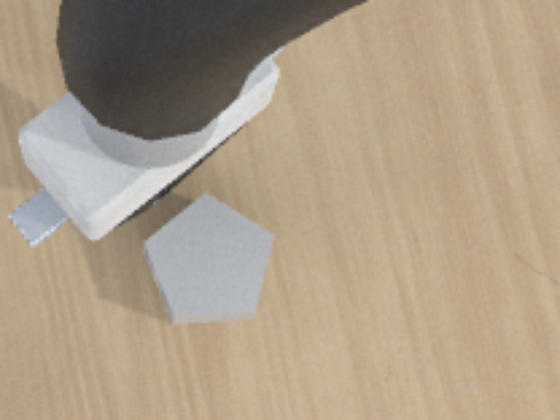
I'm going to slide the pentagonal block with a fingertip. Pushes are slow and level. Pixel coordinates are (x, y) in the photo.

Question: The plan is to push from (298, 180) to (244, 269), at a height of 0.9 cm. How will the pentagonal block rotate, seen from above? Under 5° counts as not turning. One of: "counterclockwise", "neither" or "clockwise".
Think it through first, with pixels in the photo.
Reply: In the photo, it goes mostly down.
The center of mass is at (209, 264).
The push's line passes right of the center of mass.
Pushing down, right of the center of mass, turns it clockwise.
Answer: clockwise
